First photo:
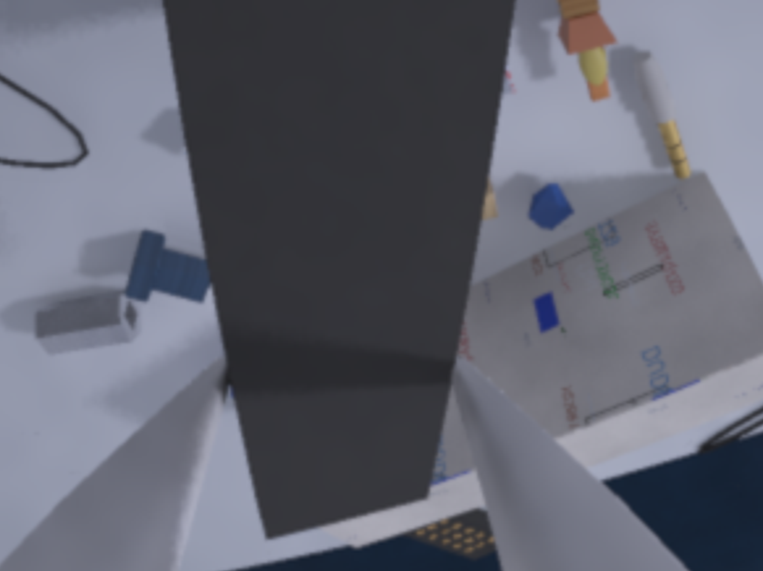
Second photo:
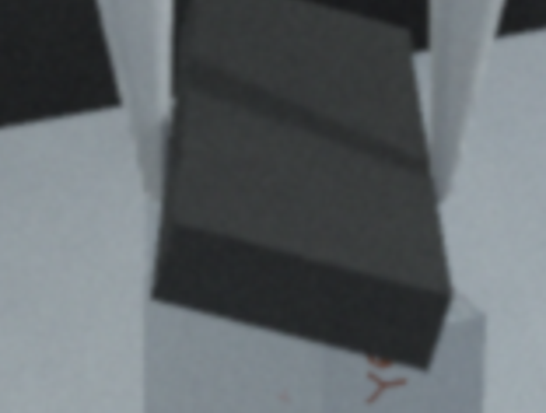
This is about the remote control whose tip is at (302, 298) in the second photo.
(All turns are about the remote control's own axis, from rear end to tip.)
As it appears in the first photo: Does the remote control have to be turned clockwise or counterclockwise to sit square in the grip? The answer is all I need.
Clockwise
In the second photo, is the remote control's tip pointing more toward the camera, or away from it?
Toward
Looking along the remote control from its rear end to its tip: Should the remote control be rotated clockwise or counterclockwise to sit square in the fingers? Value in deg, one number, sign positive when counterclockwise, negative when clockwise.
-16
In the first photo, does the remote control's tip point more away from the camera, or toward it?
Away
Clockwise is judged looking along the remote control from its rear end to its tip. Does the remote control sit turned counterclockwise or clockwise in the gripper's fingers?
Counterclockwise
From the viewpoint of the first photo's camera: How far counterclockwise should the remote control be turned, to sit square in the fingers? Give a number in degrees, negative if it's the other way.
-16
